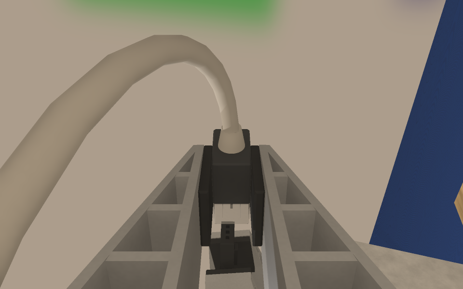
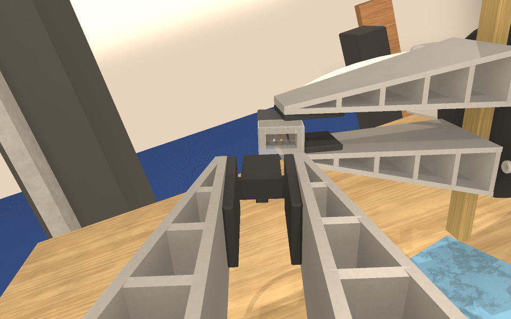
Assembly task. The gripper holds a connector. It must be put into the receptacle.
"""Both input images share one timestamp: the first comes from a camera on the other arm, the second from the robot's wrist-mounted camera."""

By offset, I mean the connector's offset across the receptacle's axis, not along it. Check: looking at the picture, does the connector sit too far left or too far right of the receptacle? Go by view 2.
Too far left
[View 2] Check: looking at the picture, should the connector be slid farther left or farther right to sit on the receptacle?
Farther right
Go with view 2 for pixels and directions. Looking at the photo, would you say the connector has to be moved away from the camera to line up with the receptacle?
Yes
